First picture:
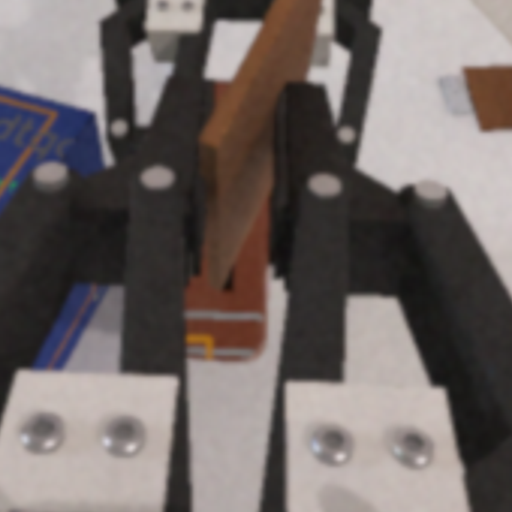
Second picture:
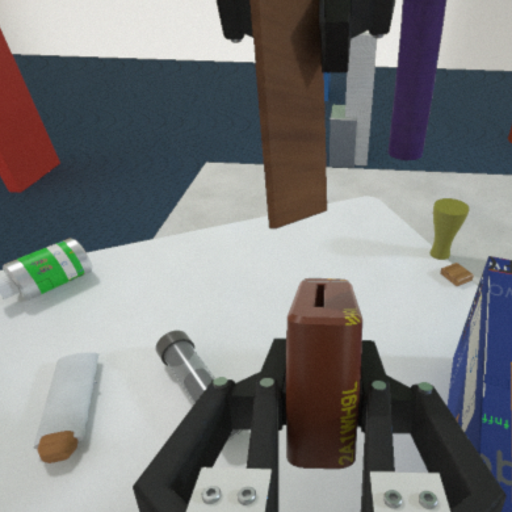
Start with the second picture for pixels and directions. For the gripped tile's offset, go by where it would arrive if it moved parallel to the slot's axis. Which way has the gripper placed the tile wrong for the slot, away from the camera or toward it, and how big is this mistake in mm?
Away from the camera, 4.2 mm.
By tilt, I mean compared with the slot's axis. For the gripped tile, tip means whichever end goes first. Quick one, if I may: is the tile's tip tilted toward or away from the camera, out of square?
Away
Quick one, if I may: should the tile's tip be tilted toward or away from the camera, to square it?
Toward
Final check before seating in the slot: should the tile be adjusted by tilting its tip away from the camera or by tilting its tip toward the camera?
It should be adjusted by tilting its tip 7° toward the camera.
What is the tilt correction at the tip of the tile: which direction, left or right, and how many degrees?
Left, 3°
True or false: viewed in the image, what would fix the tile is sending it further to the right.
True
